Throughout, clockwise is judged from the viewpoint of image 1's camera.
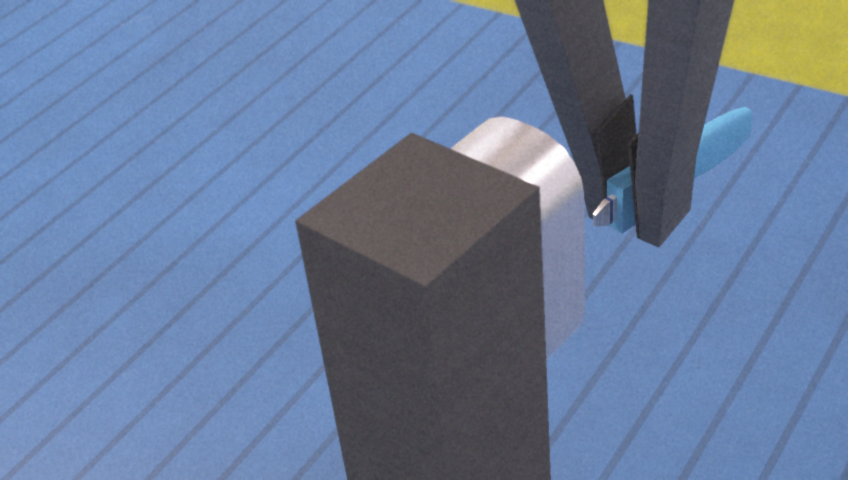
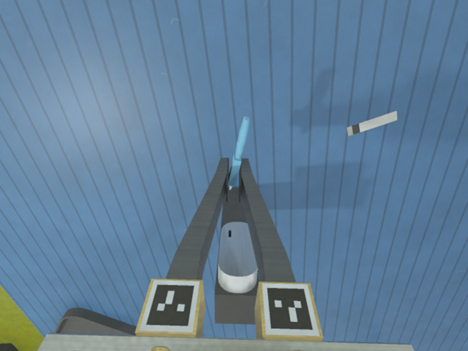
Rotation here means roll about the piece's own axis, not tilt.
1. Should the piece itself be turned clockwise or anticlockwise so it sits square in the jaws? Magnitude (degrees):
0.0 degrees
